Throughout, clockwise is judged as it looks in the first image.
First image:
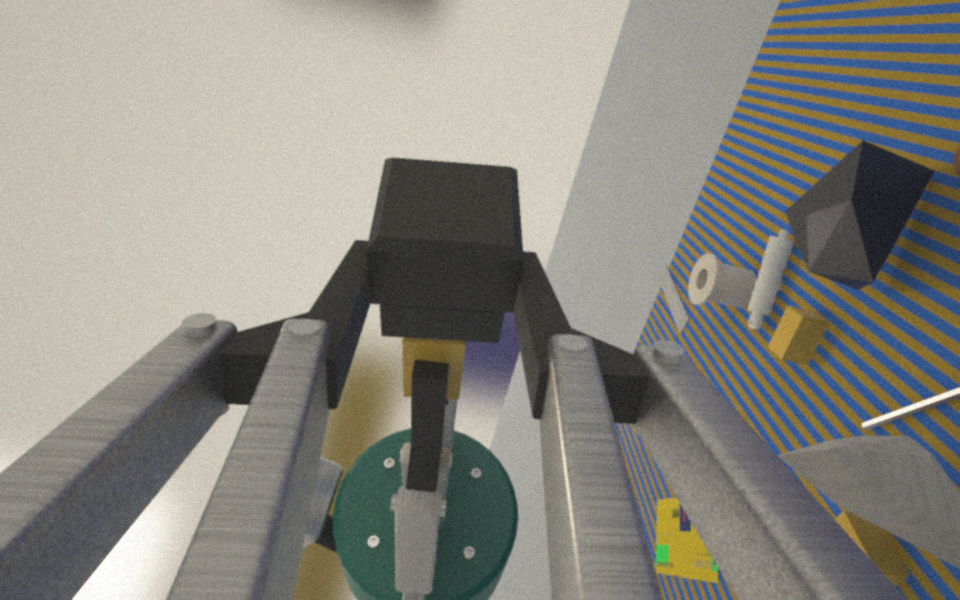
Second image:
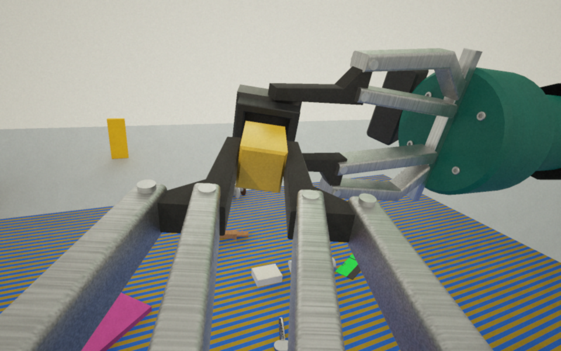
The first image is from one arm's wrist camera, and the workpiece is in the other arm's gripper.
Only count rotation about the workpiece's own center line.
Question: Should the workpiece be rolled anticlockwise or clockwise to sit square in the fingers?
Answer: Clockwise
